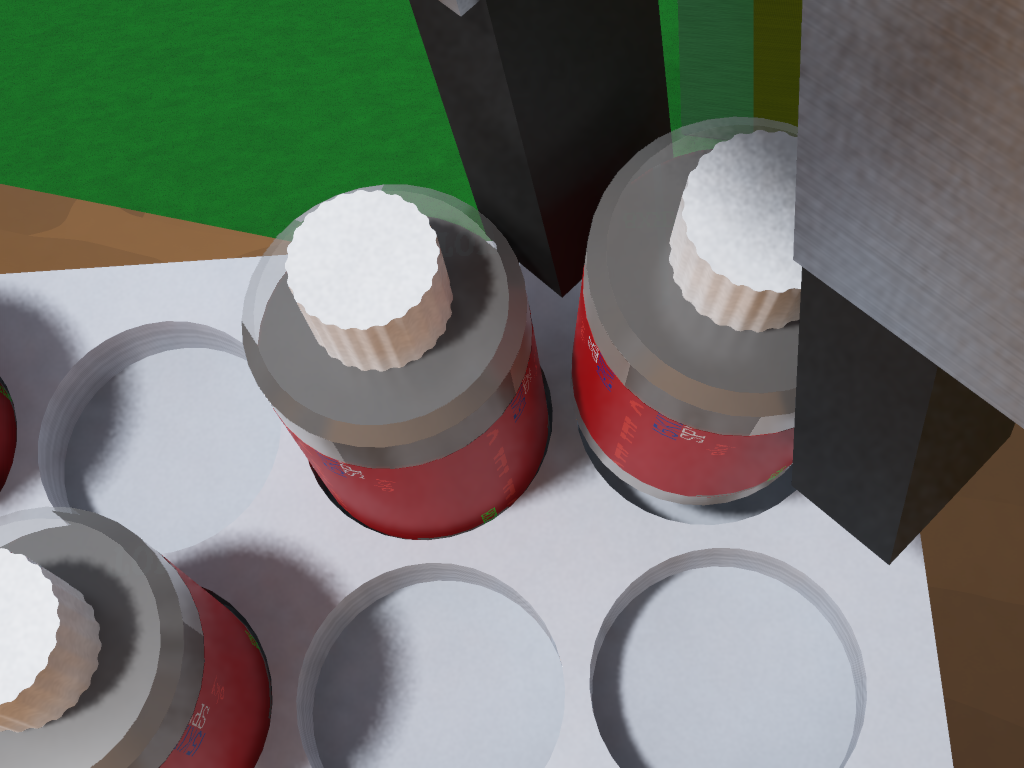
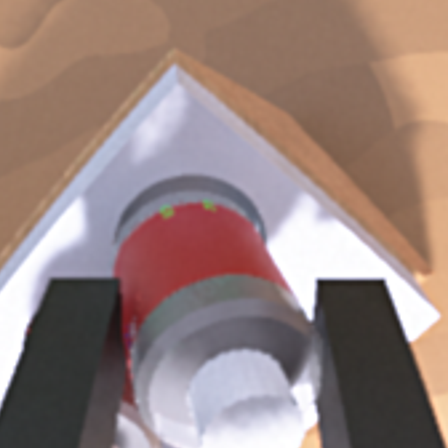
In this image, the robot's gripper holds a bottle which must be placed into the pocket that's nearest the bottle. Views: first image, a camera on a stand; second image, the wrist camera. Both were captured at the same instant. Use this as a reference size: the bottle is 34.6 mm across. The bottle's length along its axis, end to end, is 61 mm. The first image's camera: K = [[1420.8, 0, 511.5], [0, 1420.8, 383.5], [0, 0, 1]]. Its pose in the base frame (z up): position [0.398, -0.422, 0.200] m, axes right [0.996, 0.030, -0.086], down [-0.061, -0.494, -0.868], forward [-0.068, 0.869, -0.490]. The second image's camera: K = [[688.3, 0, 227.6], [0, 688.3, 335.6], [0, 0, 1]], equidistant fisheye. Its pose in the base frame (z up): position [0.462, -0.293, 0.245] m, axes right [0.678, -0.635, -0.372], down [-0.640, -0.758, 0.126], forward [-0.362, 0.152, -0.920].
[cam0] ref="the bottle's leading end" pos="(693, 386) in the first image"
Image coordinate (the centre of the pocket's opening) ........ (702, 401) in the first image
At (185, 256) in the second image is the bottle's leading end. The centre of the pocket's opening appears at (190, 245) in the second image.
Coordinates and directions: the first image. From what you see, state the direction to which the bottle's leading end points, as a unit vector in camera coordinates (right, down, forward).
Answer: [0.00, 0.28, 0.96]
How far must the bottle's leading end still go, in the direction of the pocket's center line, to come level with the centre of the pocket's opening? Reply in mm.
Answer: 4 mm
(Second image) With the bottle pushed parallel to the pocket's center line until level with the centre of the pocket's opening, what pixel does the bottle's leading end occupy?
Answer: (184, 247)
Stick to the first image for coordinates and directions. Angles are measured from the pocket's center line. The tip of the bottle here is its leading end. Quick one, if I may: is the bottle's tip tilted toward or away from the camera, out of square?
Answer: Away
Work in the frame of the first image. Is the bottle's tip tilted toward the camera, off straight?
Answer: No.
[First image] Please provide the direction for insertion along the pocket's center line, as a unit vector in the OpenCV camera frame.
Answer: [0.09, 0.37, 0.93]
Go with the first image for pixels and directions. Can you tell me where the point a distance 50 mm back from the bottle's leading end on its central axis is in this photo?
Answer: (751, 253)
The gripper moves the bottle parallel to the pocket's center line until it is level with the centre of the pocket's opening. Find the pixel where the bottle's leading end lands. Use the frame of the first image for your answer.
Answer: (692, 397)
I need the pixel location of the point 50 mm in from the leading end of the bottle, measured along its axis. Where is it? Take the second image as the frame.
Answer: (237, 392)
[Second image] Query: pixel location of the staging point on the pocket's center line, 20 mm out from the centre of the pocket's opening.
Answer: (196, 289)
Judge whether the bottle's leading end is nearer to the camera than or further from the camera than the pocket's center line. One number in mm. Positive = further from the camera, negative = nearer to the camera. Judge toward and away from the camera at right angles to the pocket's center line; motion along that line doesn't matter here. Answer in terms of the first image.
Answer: 1
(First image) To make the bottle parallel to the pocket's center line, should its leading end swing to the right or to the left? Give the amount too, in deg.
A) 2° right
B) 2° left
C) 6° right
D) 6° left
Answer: C
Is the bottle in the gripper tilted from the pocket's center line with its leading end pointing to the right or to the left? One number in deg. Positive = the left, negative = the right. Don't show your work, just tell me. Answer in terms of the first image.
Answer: 6
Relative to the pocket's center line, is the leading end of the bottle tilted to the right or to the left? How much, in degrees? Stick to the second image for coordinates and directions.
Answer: left, 7°
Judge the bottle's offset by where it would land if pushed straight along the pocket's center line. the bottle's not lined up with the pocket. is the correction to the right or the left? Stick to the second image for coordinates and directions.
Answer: to the right
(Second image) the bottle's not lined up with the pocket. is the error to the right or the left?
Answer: to the left
